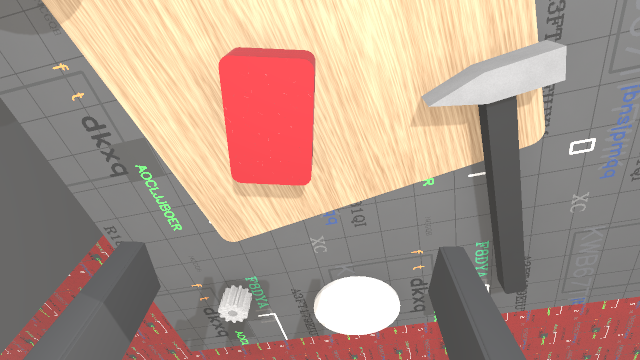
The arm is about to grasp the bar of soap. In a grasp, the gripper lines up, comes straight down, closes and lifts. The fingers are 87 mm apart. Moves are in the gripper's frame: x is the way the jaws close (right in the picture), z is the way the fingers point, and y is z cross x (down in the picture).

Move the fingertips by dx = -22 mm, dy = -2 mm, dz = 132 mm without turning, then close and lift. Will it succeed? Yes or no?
Yes

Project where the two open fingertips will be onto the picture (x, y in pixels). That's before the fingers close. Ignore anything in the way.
(209, 110) and (344, 111)

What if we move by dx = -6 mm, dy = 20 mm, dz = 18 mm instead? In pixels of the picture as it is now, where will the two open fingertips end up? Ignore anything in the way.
(172, 266) and (395, 270)

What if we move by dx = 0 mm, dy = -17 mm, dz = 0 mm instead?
(137, 222) and (444, 227)

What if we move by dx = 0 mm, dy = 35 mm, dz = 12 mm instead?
(189, 304) and (408, 308)

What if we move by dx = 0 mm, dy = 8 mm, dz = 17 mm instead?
(179, 246) and (416, 250)

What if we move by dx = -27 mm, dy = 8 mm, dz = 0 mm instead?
(79, 281) and (345, 286)
